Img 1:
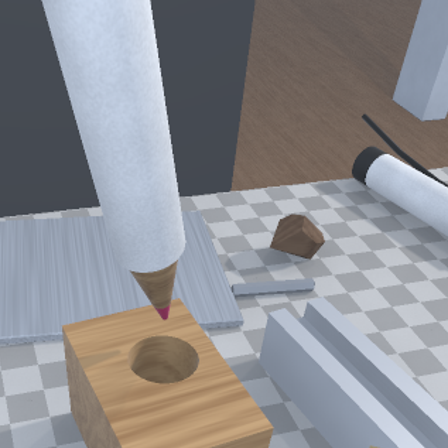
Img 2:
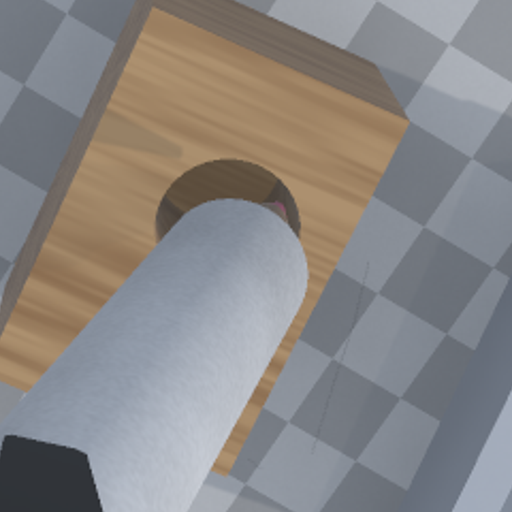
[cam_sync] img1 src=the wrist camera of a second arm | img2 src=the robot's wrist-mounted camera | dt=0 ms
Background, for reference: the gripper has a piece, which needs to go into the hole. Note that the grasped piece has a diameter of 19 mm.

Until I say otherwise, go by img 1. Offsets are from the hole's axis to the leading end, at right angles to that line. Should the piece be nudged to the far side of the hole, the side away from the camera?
No

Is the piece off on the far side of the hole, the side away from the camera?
Yes

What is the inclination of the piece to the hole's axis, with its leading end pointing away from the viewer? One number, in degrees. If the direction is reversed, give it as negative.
+12

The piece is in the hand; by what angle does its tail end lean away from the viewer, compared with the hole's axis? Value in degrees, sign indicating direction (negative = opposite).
-12

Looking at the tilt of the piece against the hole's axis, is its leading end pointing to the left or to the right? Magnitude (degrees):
Right, 10 degrees
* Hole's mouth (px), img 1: [163, 358]
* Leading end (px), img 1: [164, 317]
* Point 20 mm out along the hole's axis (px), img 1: [166, 304]
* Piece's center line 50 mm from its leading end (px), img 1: [134, 175]
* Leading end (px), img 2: [277, 208]
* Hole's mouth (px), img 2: [227, 228]
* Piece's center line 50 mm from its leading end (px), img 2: [193, 328]
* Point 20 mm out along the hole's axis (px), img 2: [233, 273]
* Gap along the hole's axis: 9 mm
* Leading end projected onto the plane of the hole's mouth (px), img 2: [273, 191]
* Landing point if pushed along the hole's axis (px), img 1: [163, 339]
